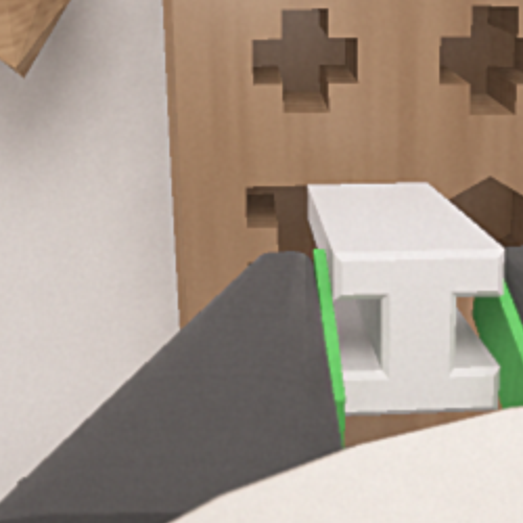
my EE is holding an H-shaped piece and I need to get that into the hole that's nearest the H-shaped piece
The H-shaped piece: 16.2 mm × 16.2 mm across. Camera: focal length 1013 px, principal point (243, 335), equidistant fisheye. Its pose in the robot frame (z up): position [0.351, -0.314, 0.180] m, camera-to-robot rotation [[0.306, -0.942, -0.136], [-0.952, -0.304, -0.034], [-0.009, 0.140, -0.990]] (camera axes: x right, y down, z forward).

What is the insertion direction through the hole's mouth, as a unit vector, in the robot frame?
[0.25, 0.09, -0.97]
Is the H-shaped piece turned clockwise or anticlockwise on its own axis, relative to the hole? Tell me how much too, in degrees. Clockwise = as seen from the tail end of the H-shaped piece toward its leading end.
0.2° anticlockwise
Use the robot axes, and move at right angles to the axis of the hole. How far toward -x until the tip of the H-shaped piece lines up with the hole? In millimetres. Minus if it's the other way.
6
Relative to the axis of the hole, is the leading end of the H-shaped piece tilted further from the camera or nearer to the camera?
further
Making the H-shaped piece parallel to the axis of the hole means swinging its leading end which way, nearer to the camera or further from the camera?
nearer
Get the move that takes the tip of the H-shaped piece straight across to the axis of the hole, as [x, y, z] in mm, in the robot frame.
[-6.1, 5.9, -1.0]
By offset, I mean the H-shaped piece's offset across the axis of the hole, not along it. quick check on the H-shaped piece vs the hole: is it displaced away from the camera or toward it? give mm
toward the camera, 2 mm
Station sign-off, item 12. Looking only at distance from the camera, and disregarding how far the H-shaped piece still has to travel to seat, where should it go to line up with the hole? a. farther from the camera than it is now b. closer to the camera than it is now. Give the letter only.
a
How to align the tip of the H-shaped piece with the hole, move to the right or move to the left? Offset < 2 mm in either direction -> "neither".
left
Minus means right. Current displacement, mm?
-8 mm
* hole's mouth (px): (307, 243)
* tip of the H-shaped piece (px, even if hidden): (367, 241)
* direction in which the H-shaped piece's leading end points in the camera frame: [0.01, -0.29, 0.96]
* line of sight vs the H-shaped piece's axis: 13.2°
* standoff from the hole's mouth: 12 mm
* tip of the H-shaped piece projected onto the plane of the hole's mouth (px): (358, 217)
